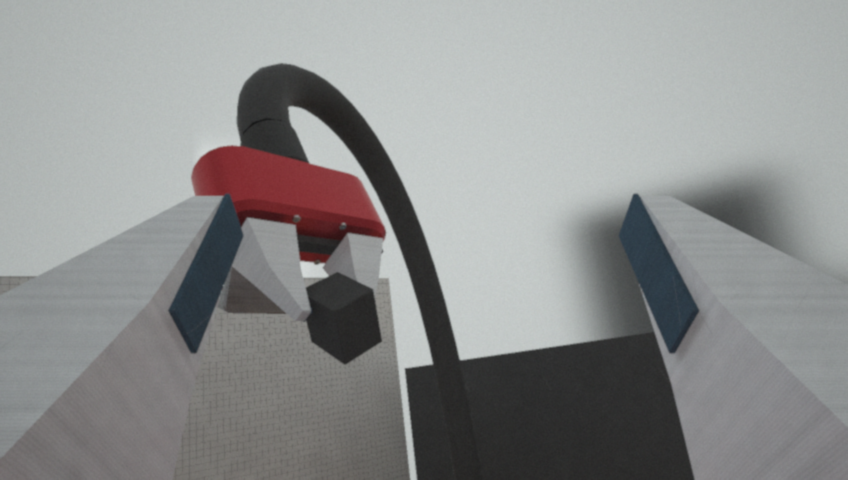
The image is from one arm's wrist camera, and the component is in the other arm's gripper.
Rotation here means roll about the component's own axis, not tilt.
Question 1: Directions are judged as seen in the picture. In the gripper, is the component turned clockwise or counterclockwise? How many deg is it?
28 degrees counterclockwise
